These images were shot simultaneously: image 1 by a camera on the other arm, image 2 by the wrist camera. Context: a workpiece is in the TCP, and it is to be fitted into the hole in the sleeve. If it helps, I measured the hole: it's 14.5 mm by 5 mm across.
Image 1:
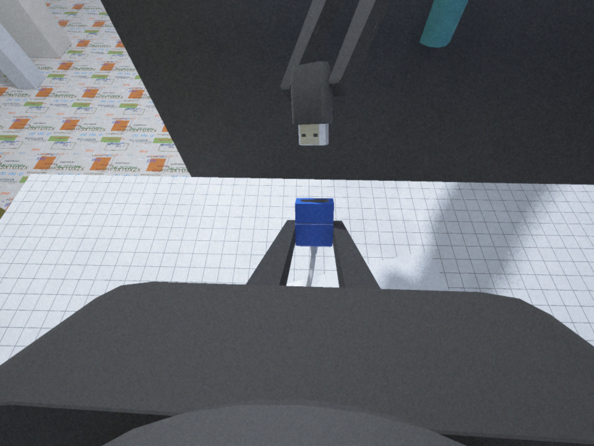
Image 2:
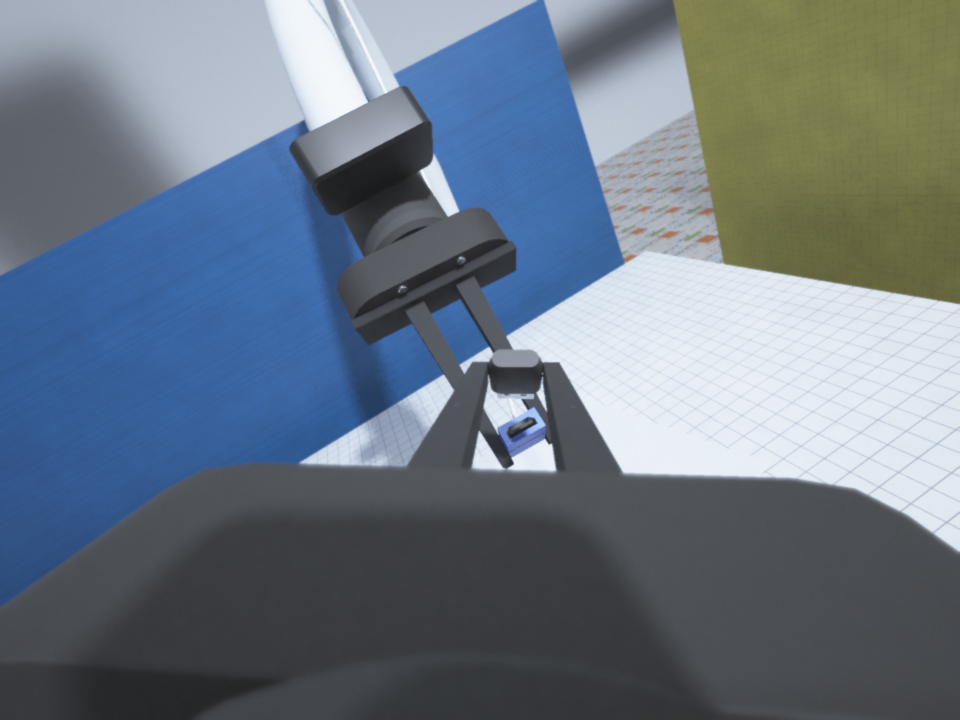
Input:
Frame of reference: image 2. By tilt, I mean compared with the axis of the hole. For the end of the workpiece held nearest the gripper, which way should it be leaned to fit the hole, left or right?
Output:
left

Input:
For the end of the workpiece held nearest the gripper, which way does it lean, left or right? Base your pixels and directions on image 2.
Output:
right

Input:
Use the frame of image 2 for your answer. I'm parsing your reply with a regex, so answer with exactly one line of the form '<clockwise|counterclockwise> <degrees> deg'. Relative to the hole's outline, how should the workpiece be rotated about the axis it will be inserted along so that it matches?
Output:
counterclockwise 30 deg

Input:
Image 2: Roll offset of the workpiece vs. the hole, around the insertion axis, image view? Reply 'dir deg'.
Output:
cw 30

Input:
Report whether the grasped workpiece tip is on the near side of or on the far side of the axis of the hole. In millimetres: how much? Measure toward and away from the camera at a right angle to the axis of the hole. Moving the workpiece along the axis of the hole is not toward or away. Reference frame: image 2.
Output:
Far side, 4.9 mm

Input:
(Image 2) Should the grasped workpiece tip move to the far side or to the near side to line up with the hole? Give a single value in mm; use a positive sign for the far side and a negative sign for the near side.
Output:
-4.9

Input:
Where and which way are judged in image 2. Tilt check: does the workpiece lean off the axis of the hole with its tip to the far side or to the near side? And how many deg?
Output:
0°

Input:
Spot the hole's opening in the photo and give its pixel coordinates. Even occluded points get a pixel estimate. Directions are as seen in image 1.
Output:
(314, 200)

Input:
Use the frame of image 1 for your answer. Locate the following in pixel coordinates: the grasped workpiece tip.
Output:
(312, 144)

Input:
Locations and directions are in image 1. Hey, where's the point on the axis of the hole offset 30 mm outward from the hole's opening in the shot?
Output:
(315, 139)

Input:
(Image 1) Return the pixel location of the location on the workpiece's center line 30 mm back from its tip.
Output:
(310, 69)

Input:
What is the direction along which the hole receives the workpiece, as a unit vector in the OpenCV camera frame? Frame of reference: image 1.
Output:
[0.01, 0.93, 0.38]

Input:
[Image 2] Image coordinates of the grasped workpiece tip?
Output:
(515, 393)

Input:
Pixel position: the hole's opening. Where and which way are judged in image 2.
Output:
(521, 426)

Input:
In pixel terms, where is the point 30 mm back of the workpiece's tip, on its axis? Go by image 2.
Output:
(515, 360)

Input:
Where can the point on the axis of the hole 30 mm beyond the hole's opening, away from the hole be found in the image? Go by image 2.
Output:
(518, 403)

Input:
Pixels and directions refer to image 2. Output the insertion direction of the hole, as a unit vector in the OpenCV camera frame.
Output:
[0.11, 0.43, 0.89]

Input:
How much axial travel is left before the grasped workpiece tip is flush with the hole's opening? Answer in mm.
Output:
27.9 mm

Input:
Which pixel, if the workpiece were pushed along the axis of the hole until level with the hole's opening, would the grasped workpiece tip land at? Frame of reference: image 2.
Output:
(518, 416)

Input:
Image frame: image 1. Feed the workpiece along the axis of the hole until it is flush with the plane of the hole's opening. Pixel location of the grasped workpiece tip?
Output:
(311, 203)
